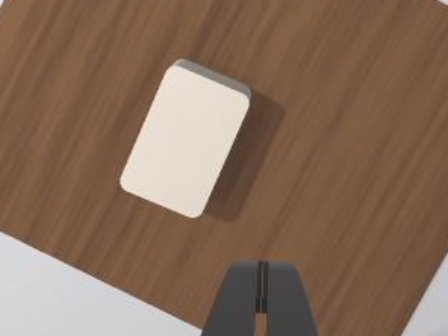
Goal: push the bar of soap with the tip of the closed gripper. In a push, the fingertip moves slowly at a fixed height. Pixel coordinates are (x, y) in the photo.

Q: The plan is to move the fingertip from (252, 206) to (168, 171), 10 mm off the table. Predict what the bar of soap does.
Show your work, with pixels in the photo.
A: In the photo, it goes mostly left.
The center of mass is at (187, 136).
The push's line passes below the center of mass.
Pushing left, below the center of mass, turns it clockwise.
Answer: It slides, and turns clockwise by about 35° (seen from above).
